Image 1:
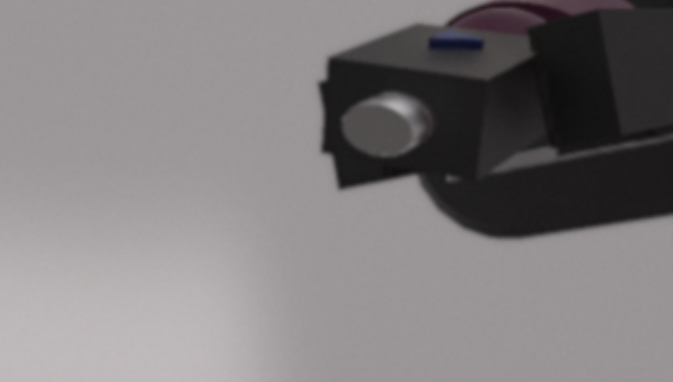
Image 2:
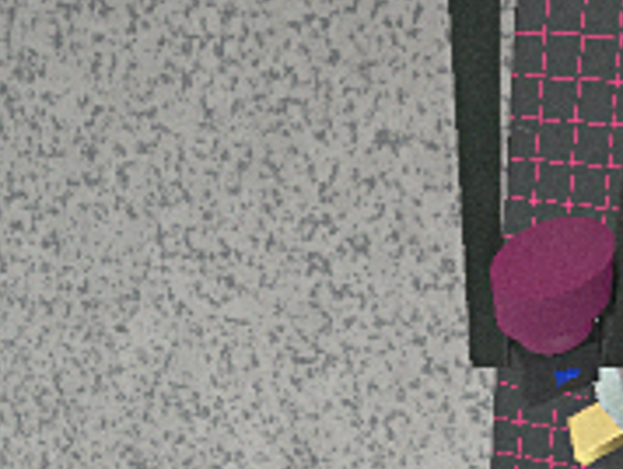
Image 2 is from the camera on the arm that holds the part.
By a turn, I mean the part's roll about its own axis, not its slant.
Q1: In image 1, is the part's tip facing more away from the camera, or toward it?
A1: toward
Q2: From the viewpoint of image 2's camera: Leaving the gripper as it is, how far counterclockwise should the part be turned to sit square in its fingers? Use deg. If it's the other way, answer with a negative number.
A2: -21
